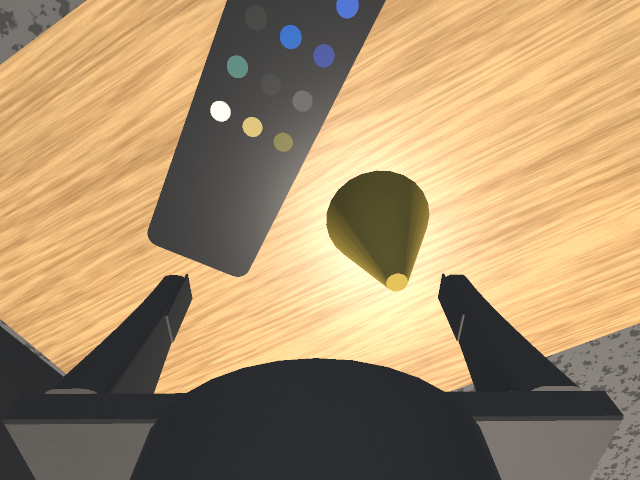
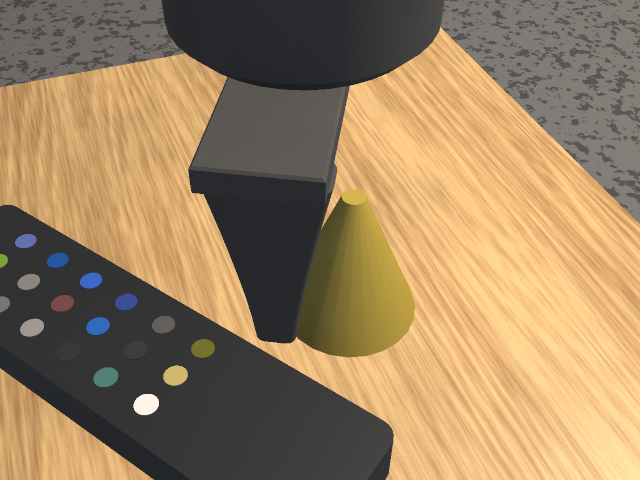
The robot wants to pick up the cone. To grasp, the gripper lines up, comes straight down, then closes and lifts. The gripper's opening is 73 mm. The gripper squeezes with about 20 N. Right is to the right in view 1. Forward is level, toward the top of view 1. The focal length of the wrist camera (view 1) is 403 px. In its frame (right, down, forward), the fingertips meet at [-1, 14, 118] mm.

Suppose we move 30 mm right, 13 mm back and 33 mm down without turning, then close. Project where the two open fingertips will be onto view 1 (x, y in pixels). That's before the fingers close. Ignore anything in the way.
[298, 263] and [489, 263]

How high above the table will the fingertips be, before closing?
33 mm

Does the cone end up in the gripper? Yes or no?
Yes

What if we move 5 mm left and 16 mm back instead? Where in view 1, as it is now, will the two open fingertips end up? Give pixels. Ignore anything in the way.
[183, 329] and [417, 328]

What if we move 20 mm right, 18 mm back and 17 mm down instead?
[268, 300] and [475, 299]

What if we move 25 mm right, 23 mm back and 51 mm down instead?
[289, 260] and [458, 260]

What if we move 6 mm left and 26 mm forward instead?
[150, 204] and [429, 204]
